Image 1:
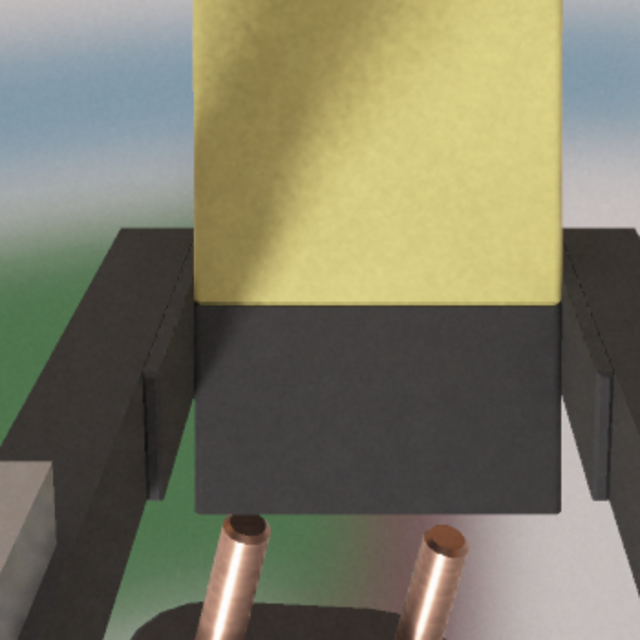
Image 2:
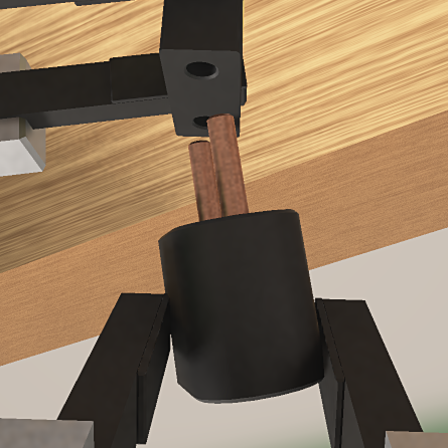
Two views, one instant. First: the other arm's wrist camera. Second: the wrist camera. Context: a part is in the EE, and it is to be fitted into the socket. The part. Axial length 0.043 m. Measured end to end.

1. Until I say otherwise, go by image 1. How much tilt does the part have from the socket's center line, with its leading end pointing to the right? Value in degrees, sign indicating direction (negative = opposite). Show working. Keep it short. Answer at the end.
Leading end at (349, 530)
10 mm back along its center line: (325, 622)
If it were straight, that would be at (350, 638)
The difference has a component of 24.9 px to the left
At about 10.85 px/mm, that's 24.9 / 10.85 = 2.3 mm
Its tail end leans asin(2.3 / 10) = 13° that way, so its leading end points to the right
Answer: +13

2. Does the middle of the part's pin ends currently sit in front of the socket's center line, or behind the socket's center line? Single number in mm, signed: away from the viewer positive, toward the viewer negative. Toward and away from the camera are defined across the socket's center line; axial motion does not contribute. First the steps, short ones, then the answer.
Image 1: leading end at (349, 530), socket at (377, 482)
Image 2: leading end at (208, 130), socket at (204, 99)
Let g be the gap along the axis, d the offset away from image 1's camera, and s the offset to the right in image 1
s ≈ -2.5 mm
In image 1 it looks 4.0 mm out along the axis: 0.91 g - 0.41 d = 4.0
In image 2 it looks 1.1 mm across the axis (right is positive): 1.0 d - 0.06 s = 1.1
Solving: g = 4.8 mm, d = 1.0 mm
Answer: +1.0

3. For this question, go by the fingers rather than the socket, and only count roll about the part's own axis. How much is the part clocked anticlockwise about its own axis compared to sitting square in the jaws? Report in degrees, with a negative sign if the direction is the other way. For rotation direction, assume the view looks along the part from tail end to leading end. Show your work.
Across its leading end, its midline runs from (224, 521) to (468, 538)
Square in the fingers, that would run from (226, 500) to (473, 559)
So it's rolled about 14° clockwise
Answer: -14

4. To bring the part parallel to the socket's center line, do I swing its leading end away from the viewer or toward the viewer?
away

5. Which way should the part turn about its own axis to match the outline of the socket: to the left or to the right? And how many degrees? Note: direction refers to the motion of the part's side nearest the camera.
left, 13°

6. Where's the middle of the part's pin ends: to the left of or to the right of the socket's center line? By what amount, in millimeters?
left, 2.5 mm

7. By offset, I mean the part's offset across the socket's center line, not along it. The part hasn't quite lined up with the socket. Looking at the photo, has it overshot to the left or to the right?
It has overshot to the left.
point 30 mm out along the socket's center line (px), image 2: (193, 268)
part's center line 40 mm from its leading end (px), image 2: (244, 364)
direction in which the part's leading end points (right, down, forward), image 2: [-0.16, -0.97, 0.18]
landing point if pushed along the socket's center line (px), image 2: (209, 105)
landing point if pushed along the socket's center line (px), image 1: (349, 477)
